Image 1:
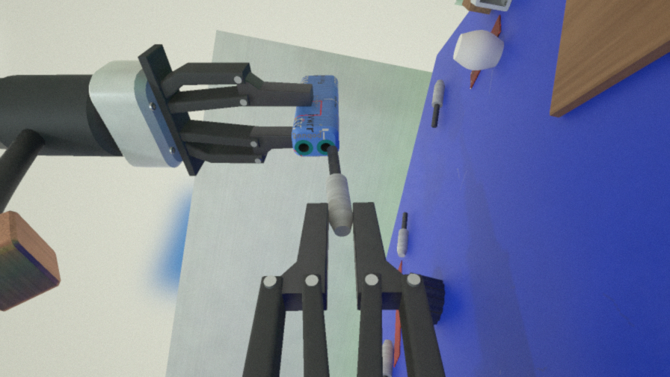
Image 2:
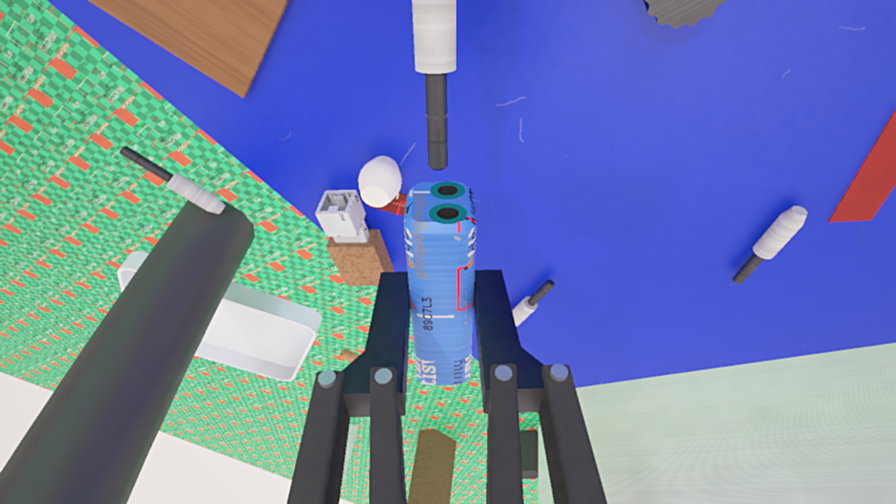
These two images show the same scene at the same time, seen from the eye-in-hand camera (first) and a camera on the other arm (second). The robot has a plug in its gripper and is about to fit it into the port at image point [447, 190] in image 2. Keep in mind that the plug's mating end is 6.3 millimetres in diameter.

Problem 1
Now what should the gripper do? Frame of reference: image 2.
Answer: Tilt the plug's back end 5° toward the camera, pivoting on its leading end. Shift the plug 3.0 mm right and 4.0 mm toward the camera. Then push it straight in.
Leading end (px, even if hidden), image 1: [332, 149]
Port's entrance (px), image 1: [326, 147]
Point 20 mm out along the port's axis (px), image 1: [325, 167]
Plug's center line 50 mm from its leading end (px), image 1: [339, 208]
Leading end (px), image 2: [438, 167]
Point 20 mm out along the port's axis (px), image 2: [447, 131]
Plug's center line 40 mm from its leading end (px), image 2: [434, 30]
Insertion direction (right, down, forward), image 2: [0.01, 0.79, 0.61]
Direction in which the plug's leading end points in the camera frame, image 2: [0.01, 0.84, 0.55]
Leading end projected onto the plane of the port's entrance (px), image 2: [438, 184]
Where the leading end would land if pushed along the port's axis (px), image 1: [332, 143]
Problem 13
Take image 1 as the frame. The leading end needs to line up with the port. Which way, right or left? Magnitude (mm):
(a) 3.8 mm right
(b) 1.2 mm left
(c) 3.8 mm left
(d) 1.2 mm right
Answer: c
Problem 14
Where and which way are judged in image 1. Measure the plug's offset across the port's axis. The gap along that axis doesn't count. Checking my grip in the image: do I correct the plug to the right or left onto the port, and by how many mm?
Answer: Left, 3.8 mm
